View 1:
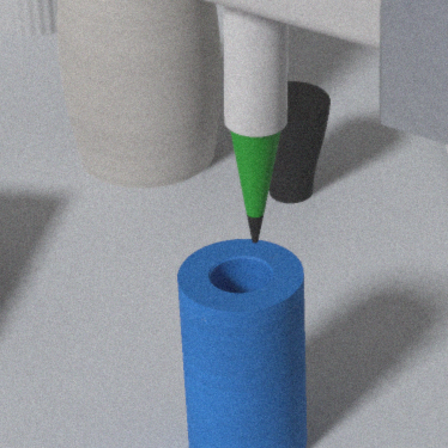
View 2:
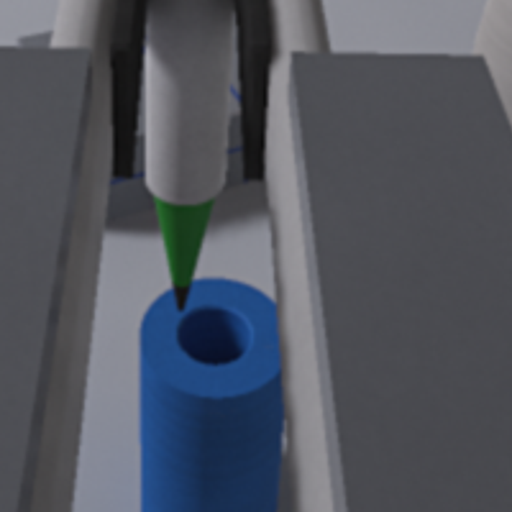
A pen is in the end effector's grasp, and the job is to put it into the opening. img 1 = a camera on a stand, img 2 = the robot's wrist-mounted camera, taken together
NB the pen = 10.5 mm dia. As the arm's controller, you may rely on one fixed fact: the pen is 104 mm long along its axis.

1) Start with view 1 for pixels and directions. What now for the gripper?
Move the pen 2.8 mm to the left and 8.4 mm away from the viewer. Then guide it straight in.
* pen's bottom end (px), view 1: (255, 241)
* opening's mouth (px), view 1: (240, 274)
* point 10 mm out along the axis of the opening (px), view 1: (238, 229)
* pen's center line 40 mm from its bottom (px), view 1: (256, 40)
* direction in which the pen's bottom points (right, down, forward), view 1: [-0.06, 0.84, 0.54]
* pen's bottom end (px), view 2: (180, 308)
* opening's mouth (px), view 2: (215, 334)
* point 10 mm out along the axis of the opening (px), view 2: (216, 286)
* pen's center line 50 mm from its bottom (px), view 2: (190, 17)
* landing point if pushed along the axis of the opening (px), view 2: (180, 371)
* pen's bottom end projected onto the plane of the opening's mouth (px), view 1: (257, 300)
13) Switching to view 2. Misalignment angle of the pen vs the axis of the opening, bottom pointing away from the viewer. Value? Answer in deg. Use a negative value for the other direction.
1.8
